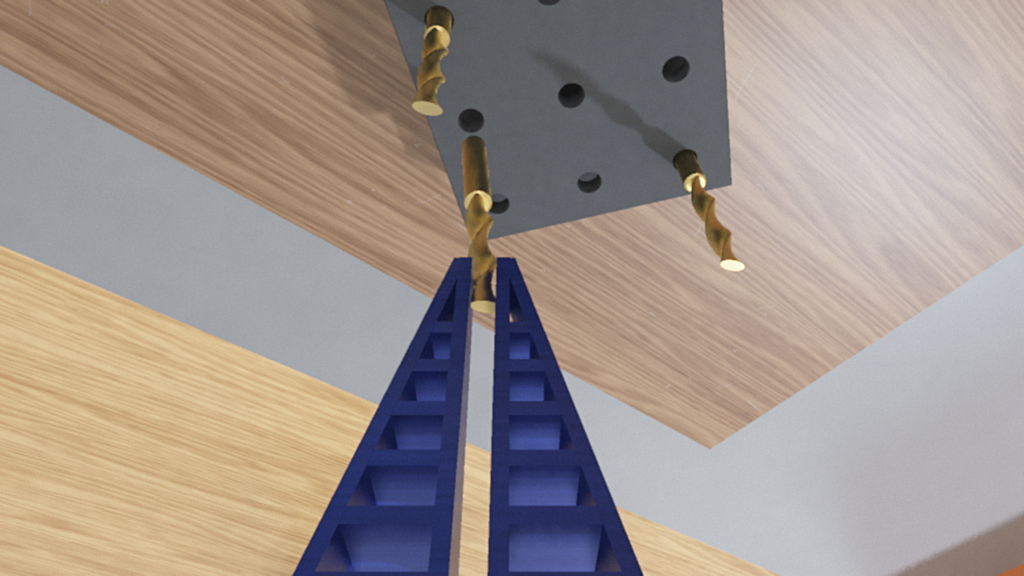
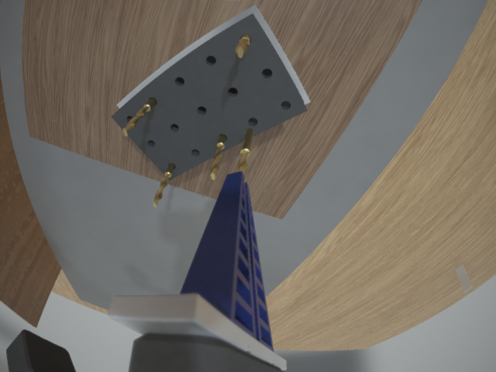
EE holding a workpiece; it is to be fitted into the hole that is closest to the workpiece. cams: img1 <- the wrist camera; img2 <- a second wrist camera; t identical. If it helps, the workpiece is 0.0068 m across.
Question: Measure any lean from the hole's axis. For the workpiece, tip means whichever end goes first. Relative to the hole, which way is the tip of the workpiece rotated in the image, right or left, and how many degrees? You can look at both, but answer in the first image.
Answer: Left, 2 degrees
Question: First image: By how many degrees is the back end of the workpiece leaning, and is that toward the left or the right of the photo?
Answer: 2°, toward the right.
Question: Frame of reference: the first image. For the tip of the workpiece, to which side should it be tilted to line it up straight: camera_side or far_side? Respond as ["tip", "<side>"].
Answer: ["tip", "camera_side"]
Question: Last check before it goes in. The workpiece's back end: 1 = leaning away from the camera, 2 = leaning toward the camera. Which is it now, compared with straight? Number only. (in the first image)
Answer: 2
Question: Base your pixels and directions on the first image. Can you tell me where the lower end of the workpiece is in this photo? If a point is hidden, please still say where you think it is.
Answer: (473, 145)
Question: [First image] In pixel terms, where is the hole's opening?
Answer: (471, 120)
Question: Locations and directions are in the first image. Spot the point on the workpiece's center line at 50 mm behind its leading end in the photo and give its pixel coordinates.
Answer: (481, 241)
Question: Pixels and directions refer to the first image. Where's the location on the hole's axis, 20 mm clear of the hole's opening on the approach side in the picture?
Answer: (470, 152)
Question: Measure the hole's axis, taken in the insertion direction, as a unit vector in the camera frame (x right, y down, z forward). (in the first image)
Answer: [-0.03, -0.64, 0.76]
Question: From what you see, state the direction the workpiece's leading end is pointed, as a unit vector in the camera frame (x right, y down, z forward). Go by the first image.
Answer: [-0.08, -0.61, 0.79]
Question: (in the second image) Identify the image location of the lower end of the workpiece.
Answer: (249, 131)
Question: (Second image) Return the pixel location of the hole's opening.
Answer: (252, 122)
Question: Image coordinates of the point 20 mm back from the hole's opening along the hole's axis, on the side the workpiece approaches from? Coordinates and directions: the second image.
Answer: (252, 133)
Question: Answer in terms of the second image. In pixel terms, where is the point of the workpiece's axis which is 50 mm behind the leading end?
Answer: (242, 167)
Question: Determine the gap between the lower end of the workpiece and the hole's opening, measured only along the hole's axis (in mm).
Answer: 18.8 mm
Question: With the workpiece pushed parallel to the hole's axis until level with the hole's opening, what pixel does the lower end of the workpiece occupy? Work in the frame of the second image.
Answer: (250, 121)
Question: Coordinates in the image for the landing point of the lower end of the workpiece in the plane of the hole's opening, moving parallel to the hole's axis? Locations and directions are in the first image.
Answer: (474, 115)
